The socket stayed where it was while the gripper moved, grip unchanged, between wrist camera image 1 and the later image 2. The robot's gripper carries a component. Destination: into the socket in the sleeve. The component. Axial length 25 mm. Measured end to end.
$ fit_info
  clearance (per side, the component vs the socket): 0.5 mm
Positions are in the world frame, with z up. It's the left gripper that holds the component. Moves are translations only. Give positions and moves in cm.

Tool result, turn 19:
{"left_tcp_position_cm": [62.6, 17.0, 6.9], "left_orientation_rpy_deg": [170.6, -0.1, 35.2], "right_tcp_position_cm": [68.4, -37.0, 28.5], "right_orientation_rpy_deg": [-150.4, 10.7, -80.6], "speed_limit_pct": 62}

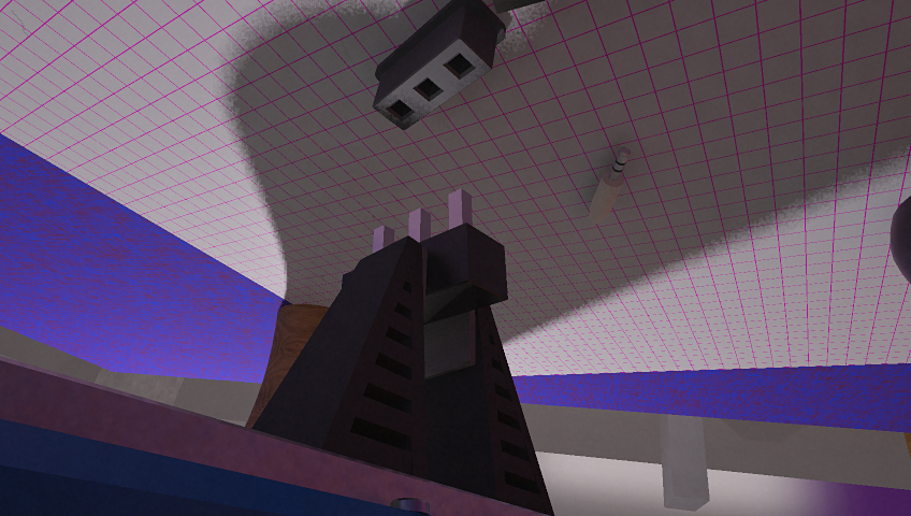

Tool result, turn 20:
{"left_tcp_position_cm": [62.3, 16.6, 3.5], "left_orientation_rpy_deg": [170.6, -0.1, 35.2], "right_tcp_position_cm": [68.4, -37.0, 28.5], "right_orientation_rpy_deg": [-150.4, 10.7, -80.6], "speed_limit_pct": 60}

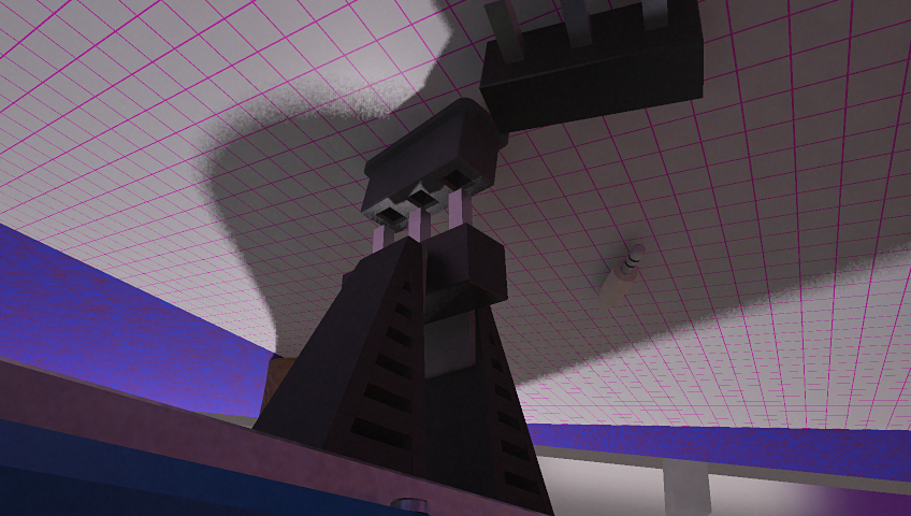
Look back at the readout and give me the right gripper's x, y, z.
[68.4, -37.0, 28.5]
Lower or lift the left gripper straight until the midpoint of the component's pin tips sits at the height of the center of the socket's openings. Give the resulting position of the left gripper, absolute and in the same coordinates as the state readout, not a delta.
[62.3, 16.6, 3.1]
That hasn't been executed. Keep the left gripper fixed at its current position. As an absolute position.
[62.3, 16.6, 3.5]
